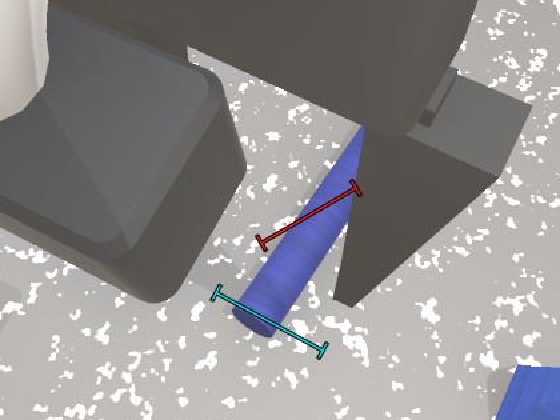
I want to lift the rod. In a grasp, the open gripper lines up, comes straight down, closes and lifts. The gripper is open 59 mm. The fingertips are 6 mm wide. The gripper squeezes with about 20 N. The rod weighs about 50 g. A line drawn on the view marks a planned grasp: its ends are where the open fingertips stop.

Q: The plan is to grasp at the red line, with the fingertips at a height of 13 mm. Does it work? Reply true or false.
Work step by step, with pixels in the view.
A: Open fingertips: (261, 243) and (355, 187)
Way in: a finger hits the rod at (355, 175).
Answer: false
